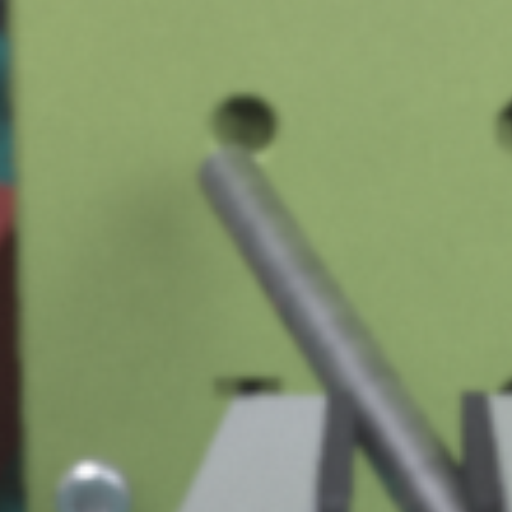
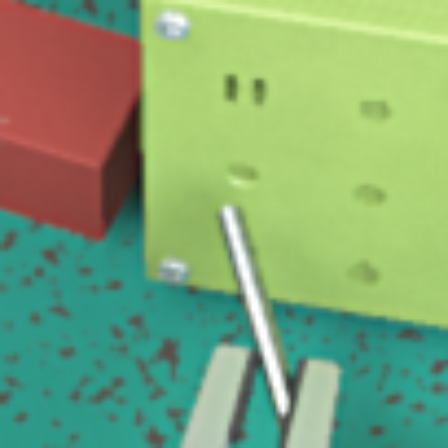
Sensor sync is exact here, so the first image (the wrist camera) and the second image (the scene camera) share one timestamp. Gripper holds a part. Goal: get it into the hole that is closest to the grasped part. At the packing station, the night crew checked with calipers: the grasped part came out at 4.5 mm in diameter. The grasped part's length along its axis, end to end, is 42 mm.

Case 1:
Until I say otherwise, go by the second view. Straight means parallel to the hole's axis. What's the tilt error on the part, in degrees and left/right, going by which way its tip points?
28° left
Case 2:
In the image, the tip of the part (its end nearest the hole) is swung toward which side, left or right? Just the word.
left
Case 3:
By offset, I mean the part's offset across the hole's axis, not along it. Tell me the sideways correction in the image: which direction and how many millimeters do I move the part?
Right, 1 mm
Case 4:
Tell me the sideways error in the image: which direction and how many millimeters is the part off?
Left, 1 mm
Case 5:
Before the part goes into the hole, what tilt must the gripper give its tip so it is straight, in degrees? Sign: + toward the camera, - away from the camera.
-14°
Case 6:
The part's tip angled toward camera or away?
toward
